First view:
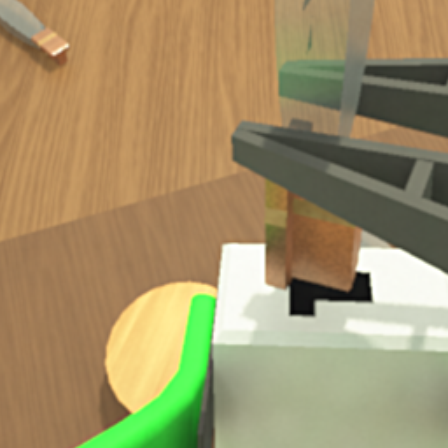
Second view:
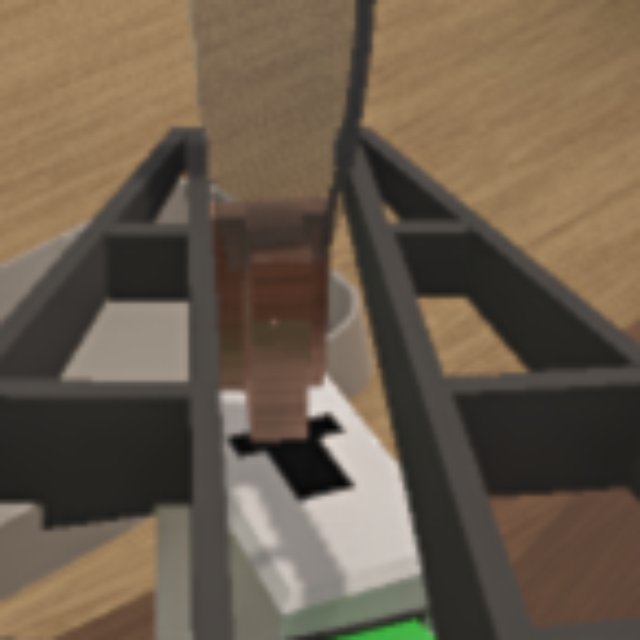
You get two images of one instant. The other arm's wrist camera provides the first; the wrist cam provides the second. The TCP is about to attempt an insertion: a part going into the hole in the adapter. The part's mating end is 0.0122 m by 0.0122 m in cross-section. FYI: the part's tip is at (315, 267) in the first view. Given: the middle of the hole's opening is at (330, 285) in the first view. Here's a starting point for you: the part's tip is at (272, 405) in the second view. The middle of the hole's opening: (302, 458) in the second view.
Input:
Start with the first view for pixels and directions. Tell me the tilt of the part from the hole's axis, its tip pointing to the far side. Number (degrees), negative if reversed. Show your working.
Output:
If it were straight, the part would be seen about 47° from end-on
It's seen about 45° from end-on
Its rear end leans 47 - 45 = 2° to the near side, so its tip points to the far side
=> +2
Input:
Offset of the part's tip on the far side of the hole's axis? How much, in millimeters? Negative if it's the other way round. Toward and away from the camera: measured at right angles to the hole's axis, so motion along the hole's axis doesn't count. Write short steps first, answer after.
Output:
The first view: tip at (315, 267), hole at (330, 285)
The second view: tip at (272, 405), hole at (302, 458)
Let g be the gap along the axis, d the offset away from the first view's camera, and s the offset to the right in the first view
s ≈ -2.5 mm
In the first view it looks 2.4 mm out along the axis: 0.71 g + 0.7 d + 0.01 s = 2.4
In the second view it looks -3.7 mm across the axis (right is positive): 0.92 d + 0.4 s = -3.7
Solving: g = 6.3 mm, d = -2.9 mm
=> -2.9
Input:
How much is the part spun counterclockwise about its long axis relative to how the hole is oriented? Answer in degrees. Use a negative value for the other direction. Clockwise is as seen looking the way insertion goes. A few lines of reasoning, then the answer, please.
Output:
Across its tip, its midline runs from (279, 258) to (352, 277)
Matched to the hole, that would run from (277, 266) to (353, 269)
So it's rolled about 17° clockwise
=> -17
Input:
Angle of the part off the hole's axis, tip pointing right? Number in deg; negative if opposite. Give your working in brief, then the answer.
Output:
Tip at (315, 267)
30 mm back along its center line: (323, 105)
If it were straight, that would be at (323, 101)
The difference has a component of 0.0 px right
At about 7.41 px/mm, that's 0.0 / 7.41 = 0.0 mm
Its rear end leans asin(0.0 / 30) = 0° that way
=> 0
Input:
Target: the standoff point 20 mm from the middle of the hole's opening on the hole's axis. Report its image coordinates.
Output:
(337, 184)
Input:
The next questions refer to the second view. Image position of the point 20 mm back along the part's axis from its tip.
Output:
(275, 249)
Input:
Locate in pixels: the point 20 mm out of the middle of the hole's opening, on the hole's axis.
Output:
(314, 308)
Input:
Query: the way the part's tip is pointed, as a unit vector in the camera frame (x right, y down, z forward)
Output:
[0.02, 0.93, 0.37]
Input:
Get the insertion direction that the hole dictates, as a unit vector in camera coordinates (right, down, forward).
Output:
[-0.01, 0.93, 0.36]
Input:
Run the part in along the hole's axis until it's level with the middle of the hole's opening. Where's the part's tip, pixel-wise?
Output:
(269, 449)
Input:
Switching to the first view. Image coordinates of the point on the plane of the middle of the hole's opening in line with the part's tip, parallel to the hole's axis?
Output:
(313, 297)
